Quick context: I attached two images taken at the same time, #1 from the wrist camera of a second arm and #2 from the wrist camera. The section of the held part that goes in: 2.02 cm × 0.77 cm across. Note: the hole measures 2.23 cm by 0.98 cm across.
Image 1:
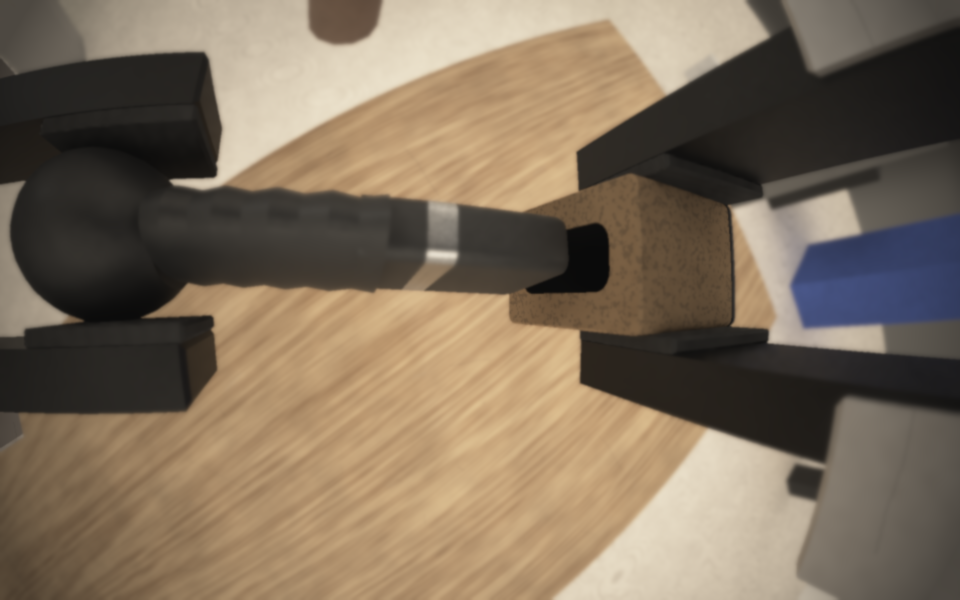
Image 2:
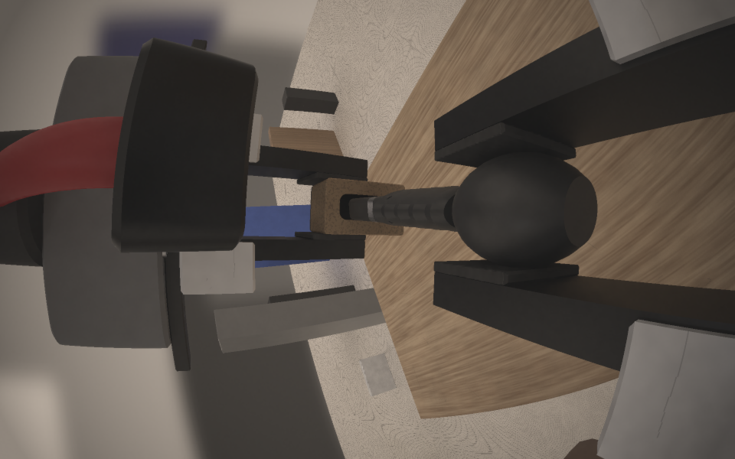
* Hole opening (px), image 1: (559, 261)
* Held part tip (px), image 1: (532, 260)
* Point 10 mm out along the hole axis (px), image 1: (503, 258)
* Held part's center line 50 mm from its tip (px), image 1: (181, 240)
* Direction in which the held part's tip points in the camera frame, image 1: [0.94, 0.04, 0.34]
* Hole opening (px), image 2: (367, 207)
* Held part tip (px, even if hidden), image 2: (373, 207)
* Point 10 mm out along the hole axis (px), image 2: (378, 206)
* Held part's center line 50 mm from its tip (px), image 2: (478, 208)
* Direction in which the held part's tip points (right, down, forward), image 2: [-0.47, -0.07, 0.88]
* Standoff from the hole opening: 5.0 mm
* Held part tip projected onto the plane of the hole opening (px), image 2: (367, 207)
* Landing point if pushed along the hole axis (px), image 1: (559, 262)
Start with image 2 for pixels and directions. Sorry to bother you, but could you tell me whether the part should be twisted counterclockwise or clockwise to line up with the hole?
Clockwise
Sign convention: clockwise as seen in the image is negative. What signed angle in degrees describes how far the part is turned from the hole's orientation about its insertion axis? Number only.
9
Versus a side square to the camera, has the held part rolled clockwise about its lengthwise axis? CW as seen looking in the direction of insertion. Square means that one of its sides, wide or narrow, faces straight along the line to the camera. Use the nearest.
No
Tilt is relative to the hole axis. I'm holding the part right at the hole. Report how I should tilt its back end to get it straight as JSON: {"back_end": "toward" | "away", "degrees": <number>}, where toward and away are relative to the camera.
{"back_end": "toward", "degrees": 5}
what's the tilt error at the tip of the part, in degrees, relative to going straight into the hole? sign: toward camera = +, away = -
+5°
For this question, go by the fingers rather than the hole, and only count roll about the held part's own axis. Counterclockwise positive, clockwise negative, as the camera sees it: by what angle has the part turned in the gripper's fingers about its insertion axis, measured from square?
9°
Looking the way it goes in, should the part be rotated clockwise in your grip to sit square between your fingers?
Yes
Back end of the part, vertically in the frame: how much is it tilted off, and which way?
3°, down
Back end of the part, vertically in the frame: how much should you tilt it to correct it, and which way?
3°, up
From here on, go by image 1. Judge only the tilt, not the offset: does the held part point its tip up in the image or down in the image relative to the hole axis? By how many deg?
Down, 2°
